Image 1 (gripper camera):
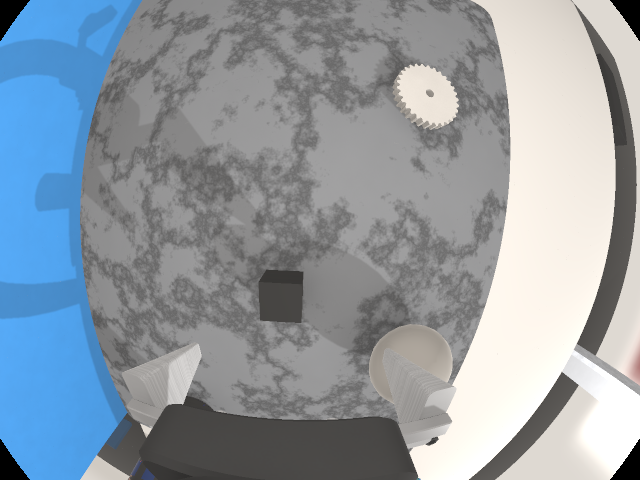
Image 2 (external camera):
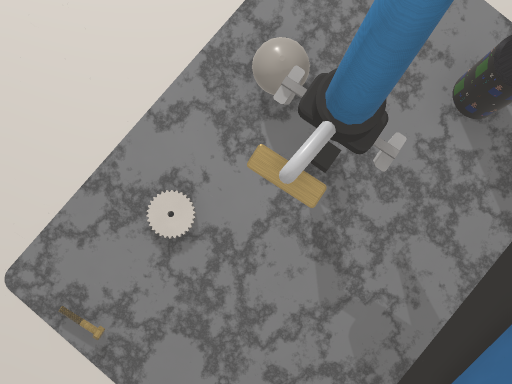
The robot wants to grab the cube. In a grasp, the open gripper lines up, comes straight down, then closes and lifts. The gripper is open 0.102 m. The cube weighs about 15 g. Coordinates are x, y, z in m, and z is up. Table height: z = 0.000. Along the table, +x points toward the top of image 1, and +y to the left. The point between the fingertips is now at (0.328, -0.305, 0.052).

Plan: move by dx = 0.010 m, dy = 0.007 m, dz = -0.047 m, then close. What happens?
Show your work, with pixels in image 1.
Open fingertips: (214, 300) and (356, 304)
Their height above the table: 0.004 m
Way in: clear.
The fingers overlap it by 0.021 m from their tips.
Width at the pads: 0.025 m
Once gripped, the pads press on it head-on.
Weight: about 15 g
Center of mass: (282, 295), 0.011 m horizontally from the middle of where it's gripped
The pads can hold that.
Answer: It's held firmly, and lifts cleanly.

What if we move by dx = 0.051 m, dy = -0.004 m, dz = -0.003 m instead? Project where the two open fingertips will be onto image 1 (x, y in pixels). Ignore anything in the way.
(192, 261) and (399, 265)

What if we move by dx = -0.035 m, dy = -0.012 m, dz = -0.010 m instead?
(234, 385) and (389, 385)
